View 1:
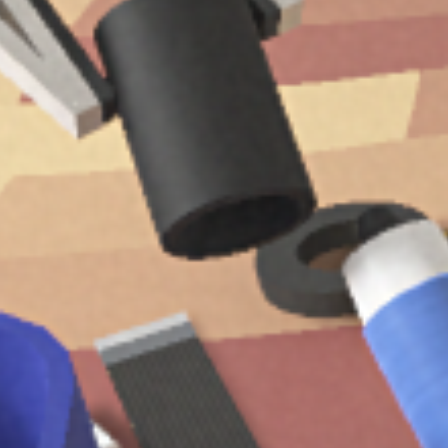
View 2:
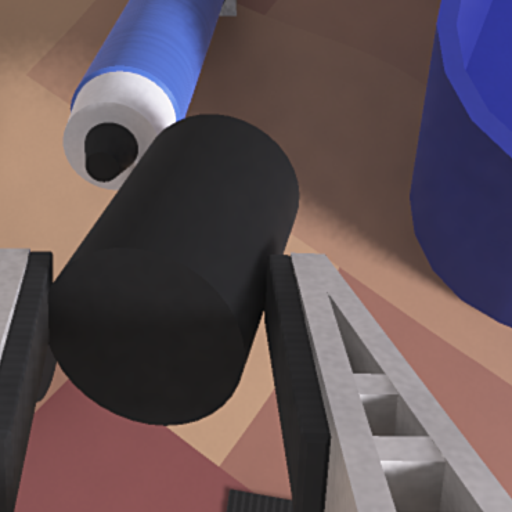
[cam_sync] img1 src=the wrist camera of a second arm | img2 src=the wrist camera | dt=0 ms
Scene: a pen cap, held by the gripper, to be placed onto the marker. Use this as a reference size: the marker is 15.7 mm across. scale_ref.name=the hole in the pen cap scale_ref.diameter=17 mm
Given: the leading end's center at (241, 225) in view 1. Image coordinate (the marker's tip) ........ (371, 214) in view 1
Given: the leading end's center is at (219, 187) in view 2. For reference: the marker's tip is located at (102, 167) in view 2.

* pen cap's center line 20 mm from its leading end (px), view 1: (197, 96)
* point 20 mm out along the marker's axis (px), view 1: (309, 96)
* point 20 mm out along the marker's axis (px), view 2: (62, 252)
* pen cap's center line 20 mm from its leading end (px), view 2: (175, 273)
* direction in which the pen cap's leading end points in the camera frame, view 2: [0.27, -0.34, 0.90]
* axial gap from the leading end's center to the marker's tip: 0.0048 m
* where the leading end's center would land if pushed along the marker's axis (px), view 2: (223, 168)
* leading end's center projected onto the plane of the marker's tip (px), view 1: (256, 255)

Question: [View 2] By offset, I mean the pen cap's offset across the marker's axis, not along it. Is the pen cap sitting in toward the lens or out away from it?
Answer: in

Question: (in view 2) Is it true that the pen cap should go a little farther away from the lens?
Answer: Yes

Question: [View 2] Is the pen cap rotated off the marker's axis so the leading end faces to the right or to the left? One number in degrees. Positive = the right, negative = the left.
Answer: 7

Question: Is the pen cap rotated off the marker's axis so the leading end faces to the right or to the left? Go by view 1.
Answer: left

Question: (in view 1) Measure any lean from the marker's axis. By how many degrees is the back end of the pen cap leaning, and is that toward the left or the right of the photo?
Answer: 7°, toward the right.
